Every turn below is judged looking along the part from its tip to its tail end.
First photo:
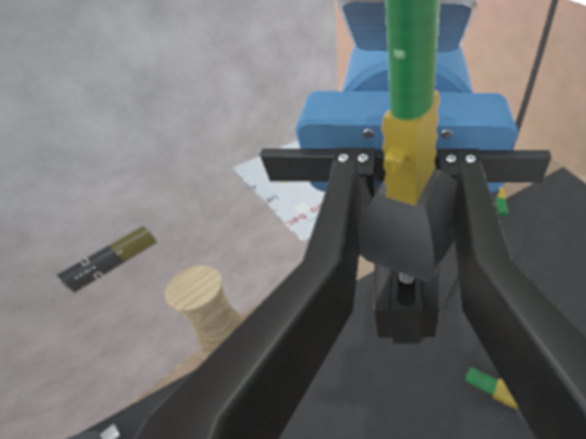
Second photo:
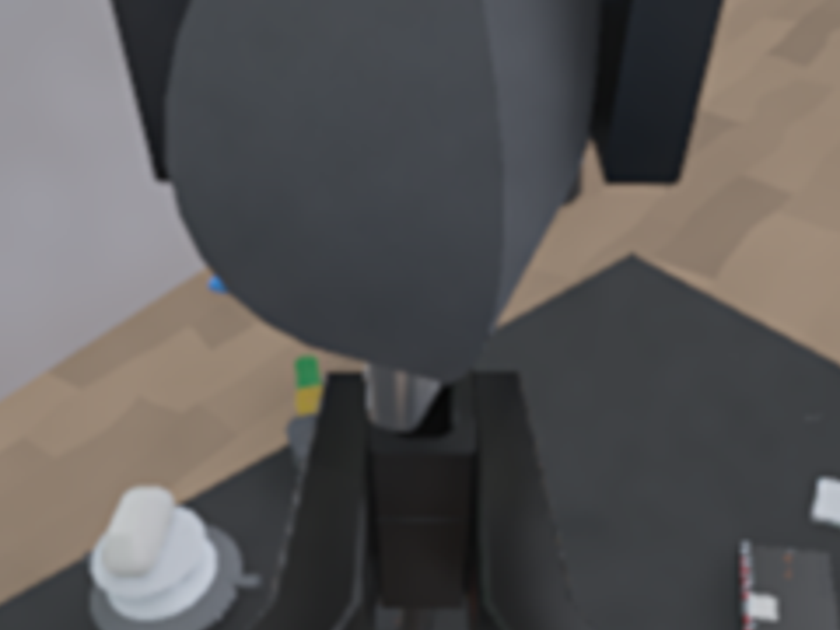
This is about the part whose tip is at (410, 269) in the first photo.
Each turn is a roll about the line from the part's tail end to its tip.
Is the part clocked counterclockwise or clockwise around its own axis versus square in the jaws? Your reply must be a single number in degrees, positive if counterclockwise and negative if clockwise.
21

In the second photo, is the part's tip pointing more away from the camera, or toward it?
away

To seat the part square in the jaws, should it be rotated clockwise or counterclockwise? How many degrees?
clockwise, 21 degrees
